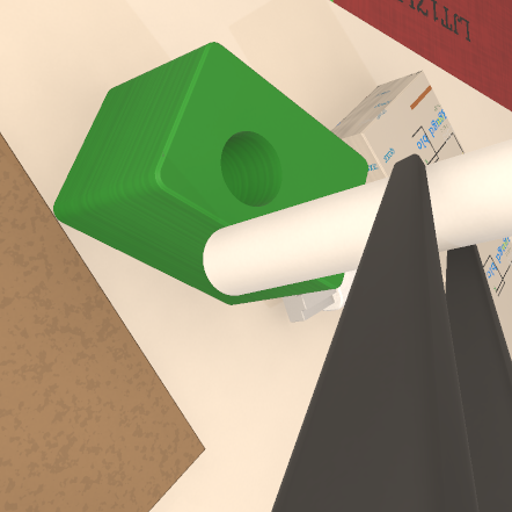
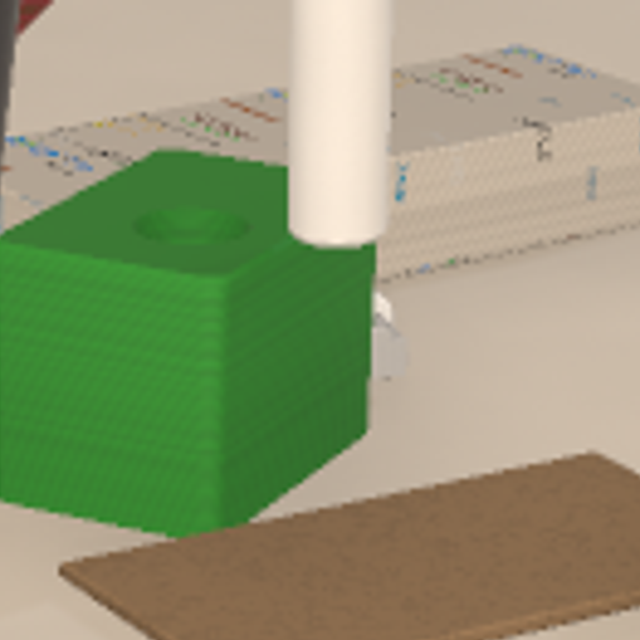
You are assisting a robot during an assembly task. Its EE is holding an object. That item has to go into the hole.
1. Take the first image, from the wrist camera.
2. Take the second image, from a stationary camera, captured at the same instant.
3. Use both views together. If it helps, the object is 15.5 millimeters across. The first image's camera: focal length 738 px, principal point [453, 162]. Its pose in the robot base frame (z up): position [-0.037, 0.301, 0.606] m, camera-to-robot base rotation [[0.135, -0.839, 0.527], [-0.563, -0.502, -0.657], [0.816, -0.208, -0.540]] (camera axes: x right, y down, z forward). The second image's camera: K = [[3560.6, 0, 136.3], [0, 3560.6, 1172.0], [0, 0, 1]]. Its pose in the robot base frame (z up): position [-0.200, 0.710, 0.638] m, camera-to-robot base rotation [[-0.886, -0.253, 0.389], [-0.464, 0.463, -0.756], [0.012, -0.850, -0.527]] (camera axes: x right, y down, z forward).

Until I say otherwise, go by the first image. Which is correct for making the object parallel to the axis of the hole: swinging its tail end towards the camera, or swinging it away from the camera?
away
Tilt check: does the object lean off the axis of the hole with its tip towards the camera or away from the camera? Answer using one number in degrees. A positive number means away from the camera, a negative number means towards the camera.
3
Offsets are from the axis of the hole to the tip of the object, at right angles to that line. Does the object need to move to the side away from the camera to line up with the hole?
Yes
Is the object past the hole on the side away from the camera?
No
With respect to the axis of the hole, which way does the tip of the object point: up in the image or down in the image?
down
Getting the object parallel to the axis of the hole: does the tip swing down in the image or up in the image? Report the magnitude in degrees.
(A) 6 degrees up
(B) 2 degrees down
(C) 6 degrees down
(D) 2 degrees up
D
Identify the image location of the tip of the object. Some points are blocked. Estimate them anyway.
[230, 261]
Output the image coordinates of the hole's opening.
[252, 168]
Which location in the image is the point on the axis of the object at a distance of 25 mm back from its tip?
[304, 242]
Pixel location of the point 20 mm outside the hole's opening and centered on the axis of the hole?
[310, 151]
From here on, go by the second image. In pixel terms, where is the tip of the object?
[337, 231]
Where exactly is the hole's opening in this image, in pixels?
[191, 226]
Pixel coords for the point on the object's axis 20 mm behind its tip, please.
[339, 104]
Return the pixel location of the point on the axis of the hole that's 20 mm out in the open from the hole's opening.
[193, 99]
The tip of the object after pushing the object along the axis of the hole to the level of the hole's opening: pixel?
[336, 250]
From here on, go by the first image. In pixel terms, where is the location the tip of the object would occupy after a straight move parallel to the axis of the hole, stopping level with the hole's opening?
[222, 263]
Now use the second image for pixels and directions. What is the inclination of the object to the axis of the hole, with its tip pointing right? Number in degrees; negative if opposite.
1
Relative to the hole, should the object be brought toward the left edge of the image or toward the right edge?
It should be brought toward the left edge.
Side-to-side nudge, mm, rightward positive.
-23 mm
